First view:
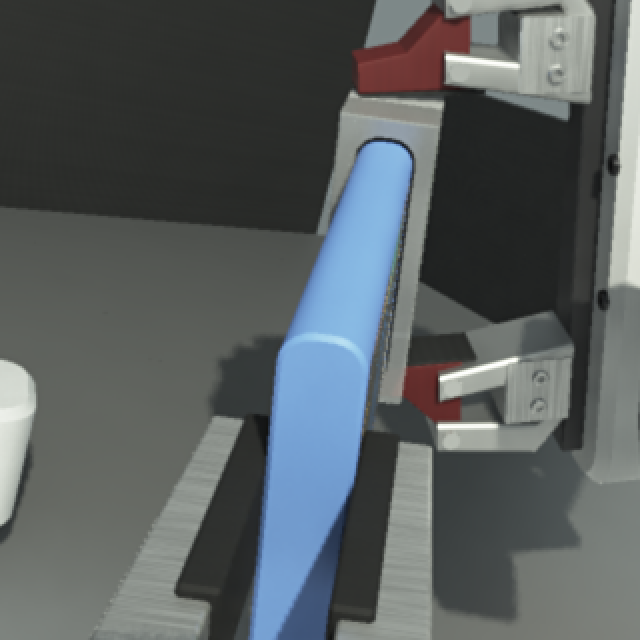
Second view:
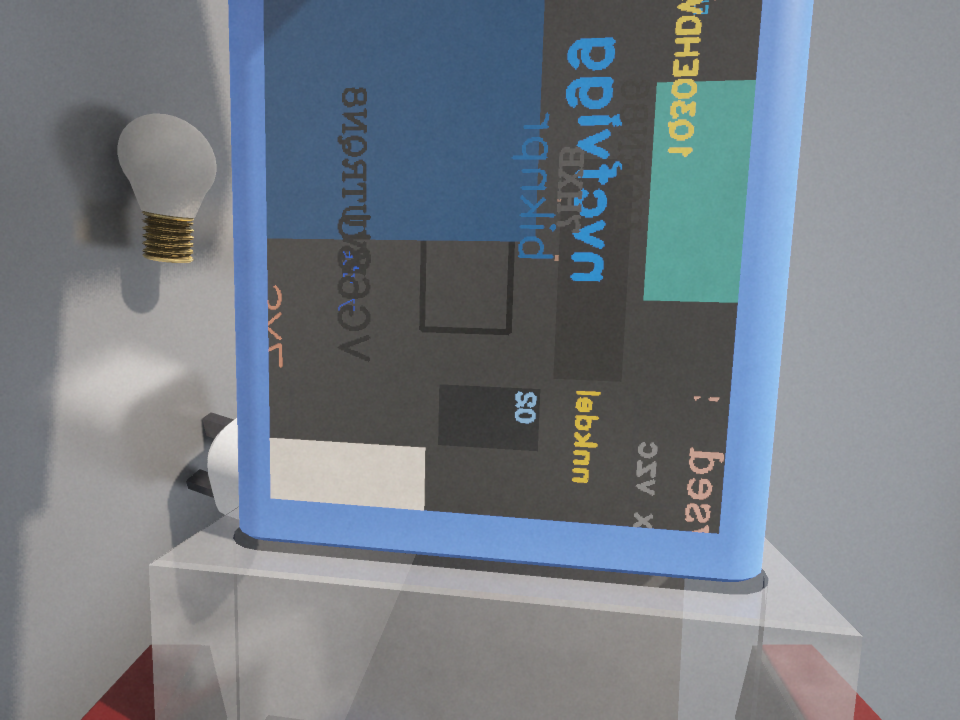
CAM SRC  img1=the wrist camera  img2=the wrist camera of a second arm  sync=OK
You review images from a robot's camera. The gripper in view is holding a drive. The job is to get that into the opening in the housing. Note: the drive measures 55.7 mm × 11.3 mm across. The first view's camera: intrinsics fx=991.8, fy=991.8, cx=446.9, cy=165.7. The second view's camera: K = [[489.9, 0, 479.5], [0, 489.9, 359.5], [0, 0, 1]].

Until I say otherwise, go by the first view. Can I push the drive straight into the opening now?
Yes. It's lined up and straight, so slide it straight in.

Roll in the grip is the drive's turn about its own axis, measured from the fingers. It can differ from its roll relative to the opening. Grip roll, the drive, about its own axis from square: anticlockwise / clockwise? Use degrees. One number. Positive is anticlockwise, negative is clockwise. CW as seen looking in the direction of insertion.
0
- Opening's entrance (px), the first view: [371, 265]
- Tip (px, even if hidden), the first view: [371, 266]
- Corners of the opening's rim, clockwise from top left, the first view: [357, 133], [418, 142], [384, 387], [328, 379]
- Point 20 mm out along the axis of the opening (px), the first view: [360, 307]
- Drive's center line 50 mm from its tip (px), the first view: [339, 388]
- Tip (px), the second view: [487, 537]
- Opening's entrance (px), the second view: [487, 541]
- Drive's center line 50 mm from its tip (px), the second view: [502, 61]
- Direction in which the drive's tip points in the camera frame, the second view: [-0.03, 0.99, 0.10]
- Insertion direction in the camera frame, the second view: [-0.03, 0.99, 0.10]
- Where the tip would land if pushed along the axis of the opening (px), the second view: [487, 541]
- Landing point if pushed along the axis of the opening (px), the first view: [371, 265]

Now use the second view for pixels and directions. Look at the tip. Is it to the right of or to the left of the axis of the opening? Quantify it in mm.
0.0 mm
